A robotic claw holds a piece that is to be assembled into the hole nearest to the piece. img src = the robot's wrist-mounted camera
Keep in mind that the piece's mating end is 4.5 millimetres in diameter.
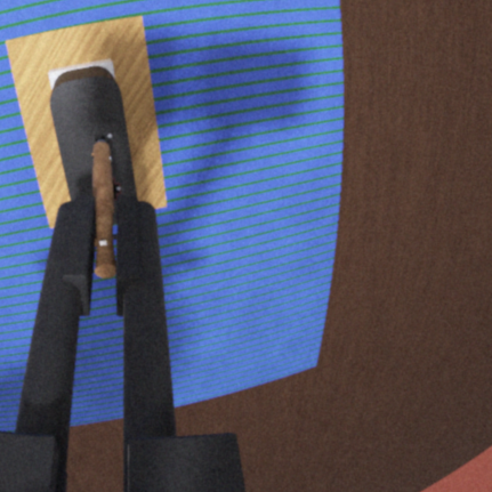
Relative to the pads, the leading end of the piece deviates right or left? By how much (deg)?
4° left
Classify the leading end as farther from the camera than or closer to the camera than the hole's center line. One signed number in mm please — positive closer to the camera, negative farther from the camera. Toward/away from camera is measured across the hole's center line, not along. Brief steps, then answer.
Leading end at x=101, y=142, hole at x=99, y=137
Gap along the axis ≈ 16.9 mm
Pushed straight in, it lands at x=99, y=132
Its miss has a component of 5.2 px closer to the camera
Scale that way ≈ 1.85 px/mm
Offset = 5.2 / 1.85 = 2.8 mm
=> 2.8
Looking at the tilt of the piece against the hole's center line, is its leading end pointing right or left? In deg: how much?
5° right
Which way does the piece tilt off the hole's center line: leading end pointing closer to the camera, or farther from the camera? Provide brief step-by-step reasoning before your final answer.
If it were straight, the piece would be seen about 19° from end-on
It's seen about 35° from end-on
Its tail end leans 35 - 19 = 16° farther from the camera, so its leading end points closer to the camera
=> Closer
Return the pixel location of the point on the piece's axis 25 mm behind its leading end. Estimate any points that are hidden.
x=102, y=176
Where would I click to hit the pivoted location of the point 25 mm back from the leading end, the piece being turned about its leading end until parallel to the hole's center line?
x=105, y=161
